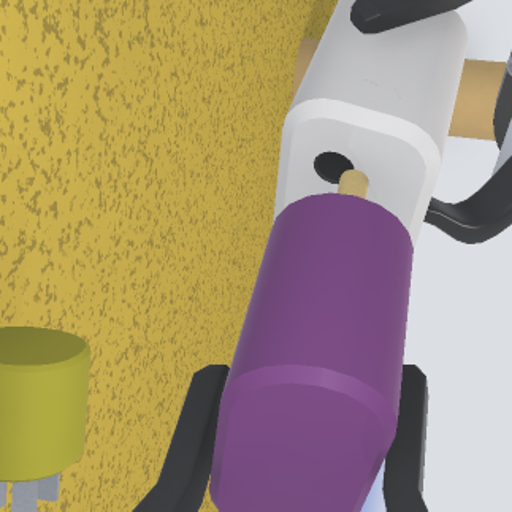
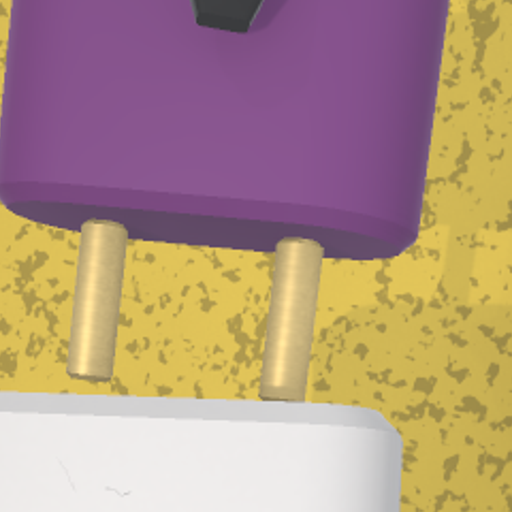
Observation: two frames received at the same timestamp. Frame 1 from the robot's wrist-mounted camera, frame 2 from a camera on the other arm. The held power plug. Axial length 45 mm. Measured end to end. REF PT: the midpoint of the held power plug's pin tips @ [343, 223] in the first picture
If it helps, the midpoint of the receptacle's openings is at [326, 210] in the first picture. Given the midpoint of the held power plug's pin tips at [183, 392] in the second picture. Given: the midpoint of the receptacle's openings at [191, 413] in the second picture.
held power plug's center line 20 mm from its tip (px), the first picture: [324, 316]
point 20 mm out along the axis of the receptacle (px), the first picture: [293, 305]
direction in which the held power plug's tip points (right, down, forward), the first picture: [0.07, -0.72, 0.69]
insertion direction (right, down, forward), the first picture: [0.17, -0.75, 0.64]
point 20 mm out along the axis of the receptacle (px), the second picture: [202, 210]
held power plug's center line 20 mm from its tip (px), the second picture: [207, 178]
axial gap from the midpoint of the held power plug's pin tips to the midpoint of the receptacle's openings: 1.7 mm
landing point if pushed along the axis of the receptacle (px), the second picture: [182, 409]
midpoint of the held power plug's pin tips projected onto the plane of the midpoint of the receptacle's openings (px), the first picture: [345, 216]

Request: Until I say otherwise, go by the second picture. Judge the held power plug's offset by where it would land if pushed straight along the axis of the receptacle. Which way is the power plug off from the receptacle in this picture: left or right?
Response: left

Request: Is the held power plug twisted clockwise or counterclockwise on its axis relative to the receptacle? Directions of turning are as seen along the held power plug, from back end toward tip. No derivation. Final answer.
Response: clockwise

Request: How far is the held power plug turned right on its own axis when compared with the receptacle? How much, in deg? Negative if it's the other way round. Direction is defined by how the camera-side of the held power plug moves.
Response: -2

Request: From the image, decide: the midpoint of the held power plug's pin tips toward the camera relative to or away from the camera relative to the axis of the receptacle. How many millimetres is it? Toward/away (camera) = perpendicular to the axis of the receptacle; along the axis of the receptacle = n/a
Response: 3.1 mm toward

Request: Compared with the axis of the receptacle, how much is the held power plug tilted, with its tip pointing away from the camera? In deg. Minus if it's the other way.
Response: 6

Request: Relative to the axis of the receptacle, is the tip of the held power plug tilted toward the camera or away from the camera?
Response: away

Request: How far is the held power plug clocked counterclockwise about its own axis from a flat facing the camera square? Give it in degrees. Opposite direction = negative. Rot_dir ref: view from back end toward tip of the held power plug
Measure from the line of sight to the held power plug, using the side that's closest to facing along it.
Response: -16

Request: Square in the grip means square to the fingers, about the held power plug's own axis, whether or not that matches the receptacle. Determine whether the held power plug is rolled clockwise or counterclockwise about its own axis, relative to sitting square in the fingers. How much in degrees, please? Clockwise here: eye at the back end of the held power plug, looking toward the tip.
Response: 19° clockwise

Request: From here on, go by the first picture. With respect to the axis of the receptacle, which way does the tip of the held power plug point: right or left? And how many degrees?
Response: 5° left

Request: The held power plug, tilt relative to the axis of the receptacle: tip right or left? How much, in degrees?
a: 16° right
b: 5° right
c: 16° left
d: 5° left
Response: d
